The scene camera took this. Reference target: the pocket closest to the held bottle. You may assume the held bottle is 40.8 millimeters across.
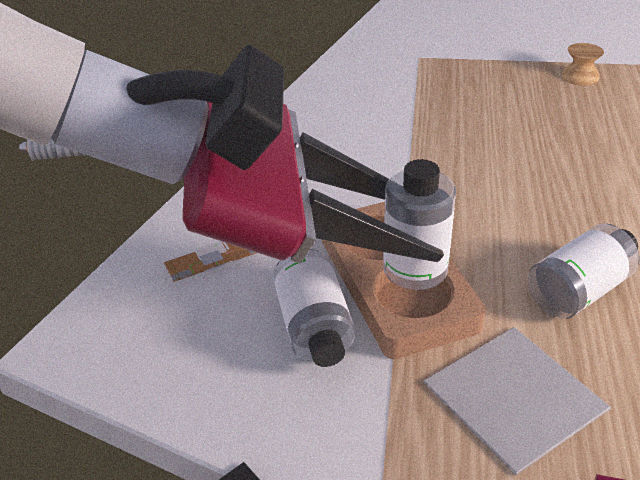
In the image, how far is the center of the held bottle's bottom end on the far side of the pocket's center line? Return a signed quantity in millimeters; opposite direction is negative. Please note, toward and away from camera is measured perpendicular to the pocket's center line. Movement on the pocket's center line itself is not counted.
-3.4
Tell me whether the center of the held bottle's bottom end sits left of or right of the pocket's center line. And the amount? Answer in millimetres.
0.4 mm right
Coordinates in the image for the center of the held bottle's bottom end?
[415, 269]
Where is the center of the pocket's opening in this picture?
[413, 288]
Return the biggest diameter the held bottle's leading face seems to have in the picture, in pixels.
58
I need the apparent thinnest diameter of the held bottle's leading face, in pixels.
39
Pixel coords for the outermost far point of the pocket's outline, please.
[415, 263]
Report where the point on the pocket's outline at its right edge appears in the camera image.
[451, 291]
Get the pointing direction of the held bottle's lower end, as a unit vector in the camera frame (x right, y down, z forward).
[0.03, 0.76, 0.65]
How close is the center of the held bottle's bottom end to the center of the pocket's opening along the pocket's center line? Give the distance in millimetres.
20.1 mm
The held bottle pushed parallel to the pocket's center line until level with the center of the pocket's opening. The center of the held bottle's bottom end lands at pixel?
[413, 292]
